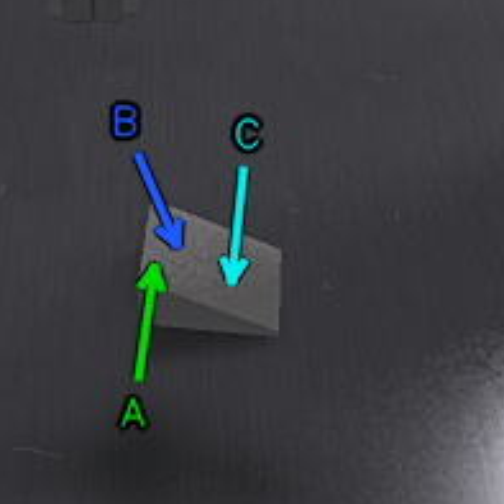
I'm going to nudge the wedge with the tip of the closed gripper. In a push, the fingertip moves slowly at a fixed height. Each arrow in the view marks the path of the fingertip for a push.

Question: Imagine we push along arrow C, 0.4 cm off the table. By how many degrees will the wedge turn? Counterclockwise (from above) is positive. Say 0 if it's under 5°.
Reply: -34

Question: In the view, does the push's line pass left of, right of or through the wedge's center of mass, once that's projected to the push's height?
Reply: Right of it

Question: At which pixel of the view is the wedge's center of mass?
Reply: [195, 272]

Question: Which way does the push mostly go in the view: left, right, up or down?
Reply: down
